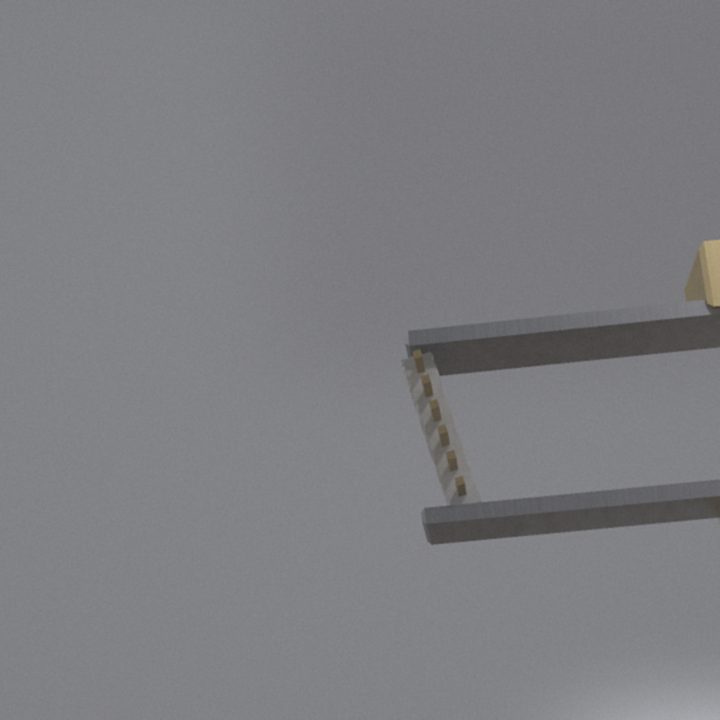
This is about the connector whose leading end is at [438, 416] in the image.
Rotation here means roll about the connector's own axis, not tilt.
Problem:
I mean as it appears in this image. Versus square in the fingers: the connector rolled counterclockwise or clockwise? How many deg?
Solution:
counterclockwise, 12.4°
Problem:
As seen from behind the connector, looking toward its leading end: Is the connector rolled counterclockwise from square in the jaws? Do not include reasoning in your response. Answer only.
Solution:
no
